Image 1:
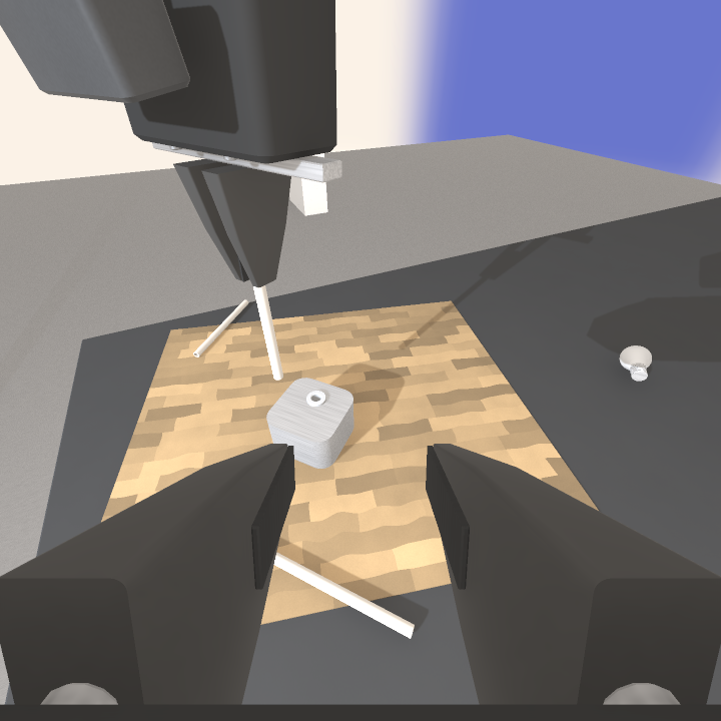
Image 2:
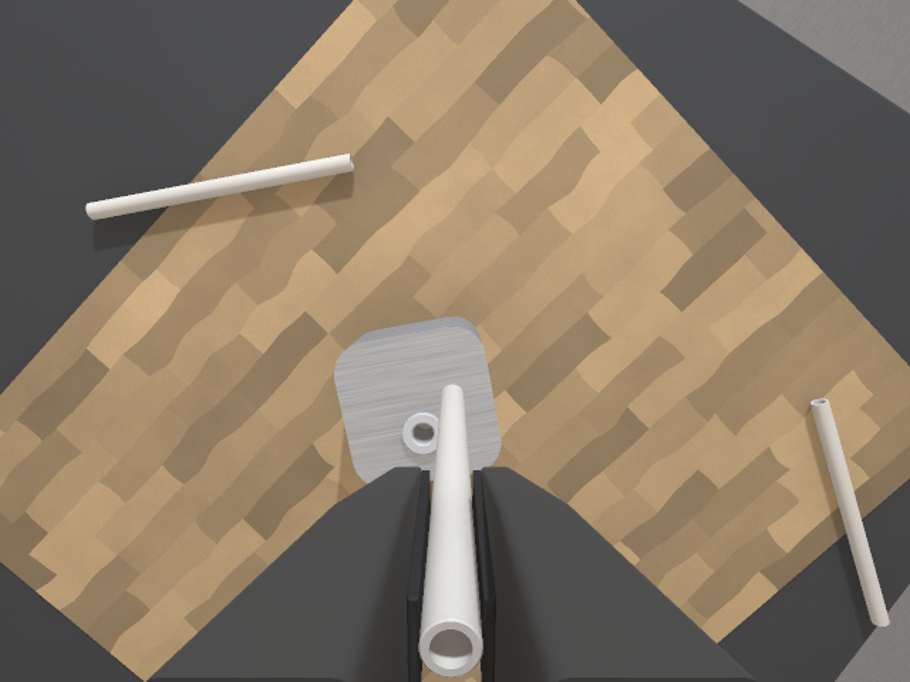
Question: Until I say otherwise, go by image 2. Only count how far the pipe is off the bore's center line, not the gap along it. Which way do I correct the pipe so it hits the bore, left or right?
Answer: left

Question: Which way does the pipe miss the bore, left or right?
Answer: right

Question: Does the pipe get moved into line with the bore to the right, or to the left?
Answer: left

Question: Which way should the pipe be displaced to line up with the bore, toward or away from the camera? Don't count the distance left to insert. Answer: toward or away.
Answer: away

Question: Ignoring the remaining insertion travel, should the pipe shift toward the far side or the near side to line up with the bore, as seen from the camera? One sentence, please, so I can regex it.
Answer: It should shift toward the far side.
